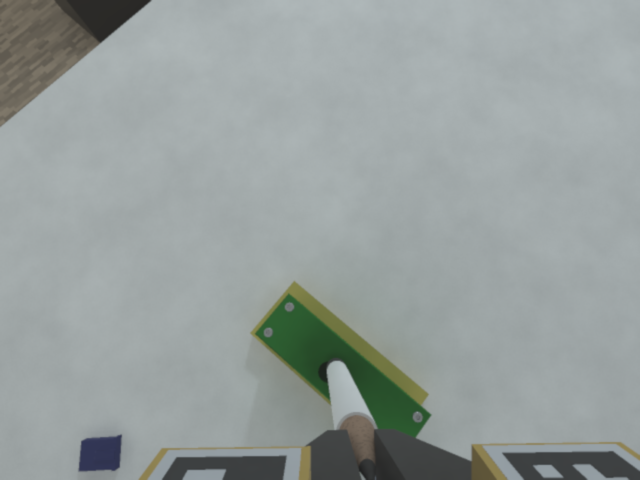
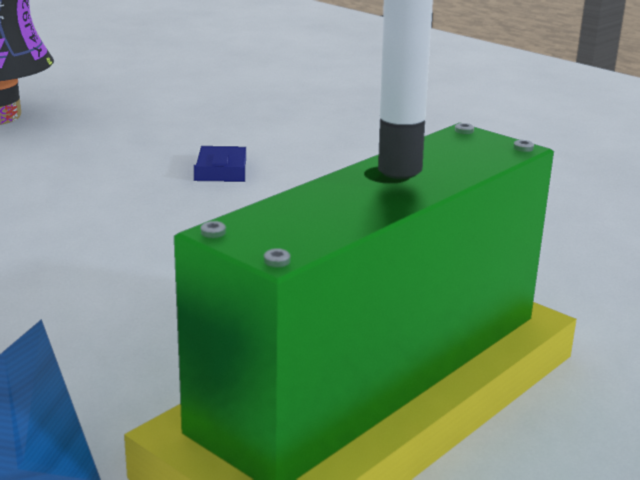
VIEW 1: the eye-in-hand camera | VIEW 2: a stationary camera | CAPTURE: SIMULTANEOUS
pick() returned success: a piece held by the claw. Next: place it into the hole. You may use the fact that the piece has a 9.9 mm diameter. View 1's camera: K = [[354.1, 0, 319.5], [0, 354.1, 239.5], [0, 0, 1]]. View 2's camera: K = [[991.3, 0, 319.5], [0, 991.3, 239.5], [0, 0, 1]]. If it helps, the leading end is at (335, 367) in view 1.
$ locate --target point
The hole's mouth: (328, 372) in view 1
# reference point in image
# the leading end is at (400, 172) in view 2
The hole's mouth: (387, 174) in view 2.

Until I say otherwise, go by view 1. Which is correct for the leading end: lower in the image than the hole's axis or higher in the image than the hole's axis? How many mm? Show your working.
Leading end at (335, 367), hole at (328, 372)
Gap along the axis ≈ 2.3 mm
Pushed straight in, it lands at (335, 367)
Its miss has a component of 5.1 px up in the image
Scale that way ≈ 2.0 px/mm
Offset = 5.1 / 2.0 = 2.6 mm
Answer: 2.6 mm higher
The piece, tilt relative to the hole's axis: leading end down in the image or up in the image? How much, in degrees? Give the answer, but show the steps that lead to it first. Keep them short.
Leading end at (335, 367)
50 mm back along its center line: (341, 386)
If it were straight, that would be at (339, 383)
The difference has a component of 2.6 px down in the image
At about 2.78 px/mm, that's 2.6 / 2.78 = 0.9 mm
Its rear end leans asin(0.9 / 50) = 1° that way, so its leading end points up in the image
Answer: 1° up
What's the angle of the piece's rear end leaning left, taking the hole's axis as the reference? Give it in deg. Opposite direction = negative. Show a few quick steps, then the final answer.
Leading end at (335, 367)
50 mm back along its center line: (341, 386)
If it were straight, that would be at (339, 383)
The difference has a component of 1.9 px right
At about 2.61 px/mm, that's 1.9 / 2.61 = 0.7 mm
Its rear end leans asin(0.7 / 50) = 1° that way, so its leading end points left
Answer: -1
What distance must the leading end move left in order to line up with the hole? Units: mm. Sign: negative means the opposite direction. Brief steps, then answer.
Leading end at (335, 367), hole at (328, 372)
Gap along the axis ≈ 2.3 mm
Pushed straight in, it lands at (335, 367)
Its miss has a component of 7.6 px right
Scale that way ≈ 1.9 px/mm
Offset = 7.6 / 1.9 = 4.0 mm
Answer: 4.0
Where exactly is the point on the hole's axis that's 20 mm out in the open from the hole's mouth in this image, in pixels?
(328, 378)
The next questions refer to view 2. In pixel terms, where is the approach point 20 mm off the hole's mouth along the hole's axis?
(392, 89)
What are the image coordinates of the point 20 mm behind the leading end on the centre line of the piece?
(404, 84)
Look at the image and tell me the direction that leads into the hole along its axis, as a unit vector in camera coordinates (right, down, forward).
[-0.03, 0.90, 0.43]
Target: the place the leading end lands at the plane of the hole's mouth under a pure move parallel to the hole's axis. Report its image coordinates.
(399, 181)
